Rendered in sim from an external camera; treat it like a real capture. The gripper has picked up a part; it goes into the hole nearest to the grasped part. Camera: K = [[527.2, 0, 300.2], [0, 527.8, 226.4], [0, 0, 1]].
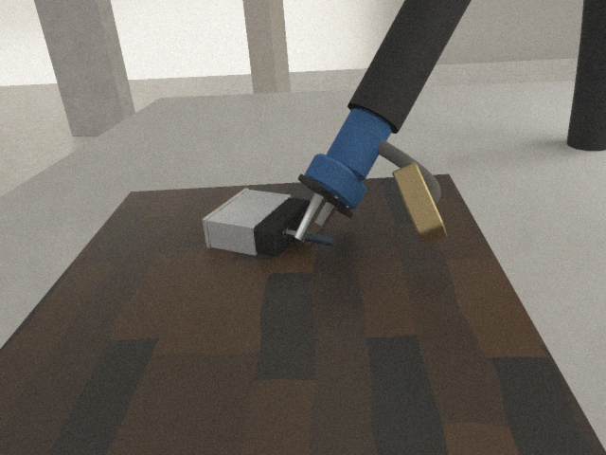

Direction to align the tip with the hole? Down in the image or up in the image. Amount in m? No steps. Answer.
up, 0.0005 m
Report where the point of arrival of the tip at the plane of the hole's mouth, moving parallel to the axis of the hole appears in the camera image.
[287, 232]
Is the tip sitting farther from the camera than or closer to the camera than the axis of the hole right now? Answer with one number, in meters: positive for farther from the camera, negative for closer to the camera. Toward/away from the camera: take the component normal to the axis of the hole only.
0.0026
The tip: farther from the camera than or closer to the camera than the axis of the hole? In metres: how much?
farther, 0.0026 m
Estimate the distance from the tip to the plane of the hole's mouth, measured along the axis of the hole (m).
0.0011 m
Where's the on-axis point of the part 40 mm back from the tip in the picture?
[325, 240]
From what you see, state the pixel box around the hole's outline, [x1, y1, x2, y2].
[283, 226, 289, 237]
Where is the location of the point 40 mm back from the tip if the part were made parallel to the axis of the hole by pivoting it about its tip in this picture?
[325, 238]
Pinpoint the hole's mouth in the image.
[286, 231]
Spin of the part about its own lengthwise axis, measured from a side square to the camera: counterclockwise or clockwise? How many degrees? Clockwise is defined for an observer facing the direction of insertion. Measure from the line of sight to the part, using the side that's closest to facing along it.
Can't tell exactly from this view: probably between 18° clockwise and 20° counterclockwise. I'd look again from closer, or from another side.
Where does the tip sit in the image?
[288, 232]
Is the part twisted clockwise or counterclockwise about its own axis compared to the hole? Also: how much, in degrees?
Hard to tell from this view: probably between 66° clockwise and 28° clockwise. A closer look or another angle would help.
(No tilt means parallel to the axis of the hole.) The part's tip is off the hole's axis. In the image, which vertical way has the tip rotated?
Up
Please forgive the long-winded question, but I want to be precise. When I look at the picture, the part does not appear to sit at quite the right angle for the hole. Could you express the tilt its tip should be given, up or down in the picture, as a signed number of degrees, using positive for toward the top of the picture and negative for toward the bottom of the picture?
-2°
